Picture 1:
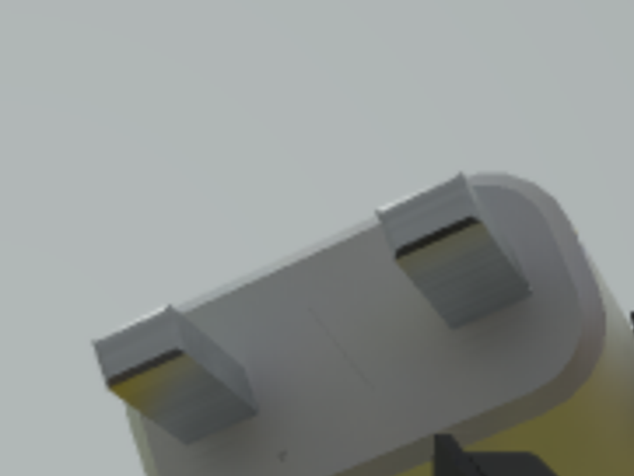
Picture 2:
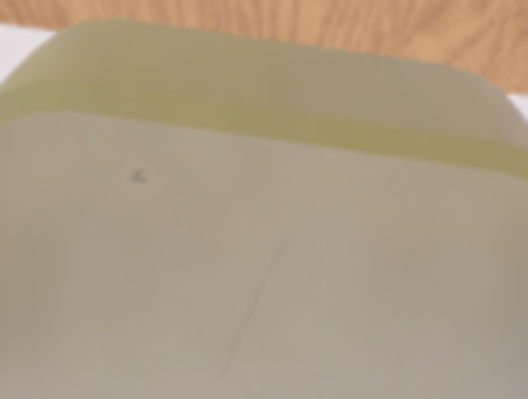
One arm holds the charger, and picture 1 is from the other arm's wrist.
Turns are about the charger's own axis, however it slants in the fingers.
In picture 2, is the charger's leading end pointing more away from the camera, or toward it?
Away

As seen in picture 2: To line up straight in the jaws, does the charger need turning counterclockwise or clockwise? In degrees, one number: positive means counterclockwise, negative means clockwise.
+7

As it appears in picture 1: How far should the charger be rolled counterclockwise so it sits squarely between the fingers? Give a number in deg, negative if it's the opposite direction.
-7

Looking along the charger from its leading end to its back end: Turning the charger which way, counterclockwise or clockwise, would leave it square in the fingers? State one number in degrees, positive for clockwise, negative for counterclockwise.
+7
